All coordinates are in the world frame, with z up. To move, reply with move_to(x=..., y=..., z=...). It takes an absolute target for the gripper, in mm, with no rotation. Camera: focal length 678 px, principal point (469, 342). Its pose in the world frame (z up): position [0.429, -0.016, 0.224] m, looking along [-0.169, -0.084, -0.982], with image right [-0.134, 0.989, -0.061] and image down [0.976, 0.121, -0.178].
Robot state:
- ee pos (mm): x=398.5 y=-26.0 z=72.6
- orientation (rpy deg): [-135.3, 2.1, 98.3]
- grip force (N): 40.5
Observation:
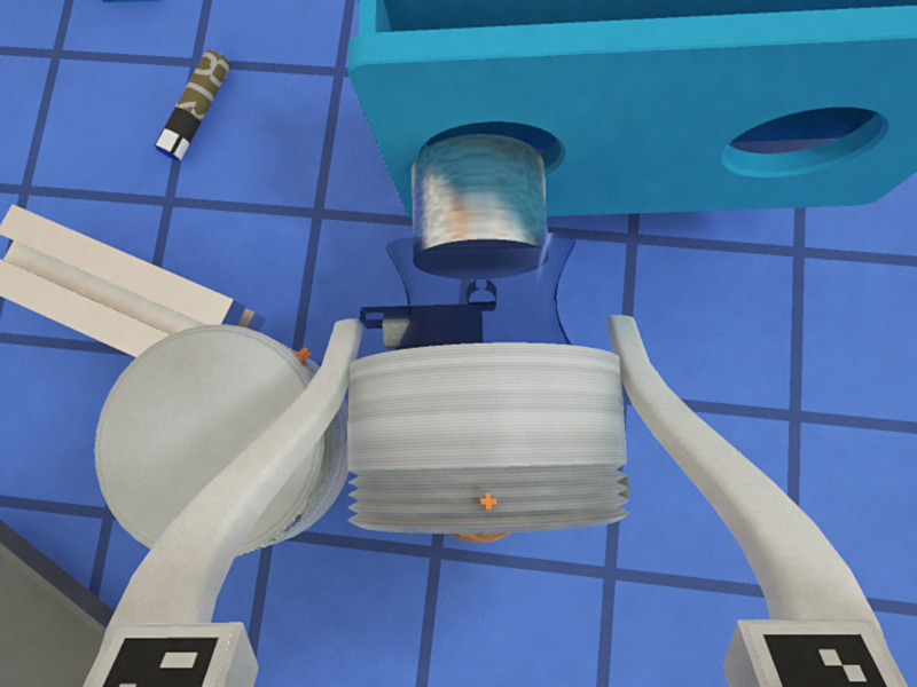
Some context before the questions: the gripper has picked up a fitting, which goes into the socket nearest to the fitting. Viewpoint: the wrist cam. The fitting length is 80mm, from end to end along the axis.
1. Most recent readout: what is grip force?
40.5 N
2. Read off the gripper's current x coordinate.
398.5 mm
